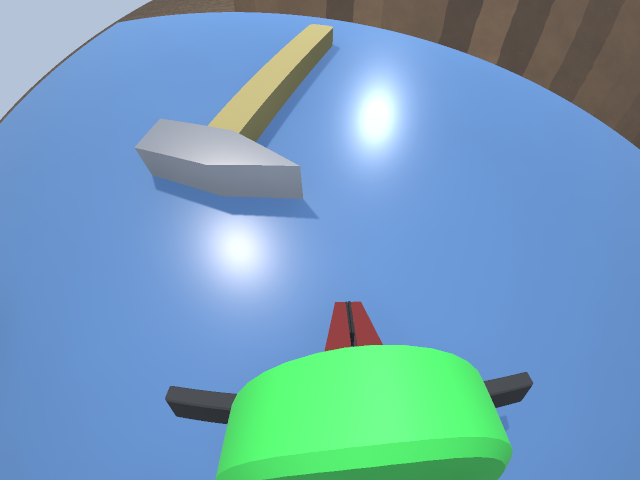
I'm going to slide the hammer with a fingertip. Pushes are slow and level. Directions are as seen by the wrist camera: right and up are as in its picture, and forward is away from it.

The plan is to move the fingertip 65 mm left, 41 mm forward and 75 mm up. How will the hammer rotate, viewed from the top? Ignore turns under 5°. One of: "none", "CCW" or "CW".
CCW

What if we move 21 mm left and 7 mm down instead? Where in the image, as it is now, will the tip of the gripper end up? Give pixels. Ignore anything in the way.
(295, 325)

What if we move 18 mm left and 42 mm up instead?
(301, 202)

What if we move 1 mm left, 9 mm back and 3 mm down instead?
(347, 320)

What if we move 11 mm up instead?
(347, 282)

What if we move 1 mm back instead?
(347, 308)

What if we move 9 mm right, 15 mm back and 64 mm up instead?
(375, 137)
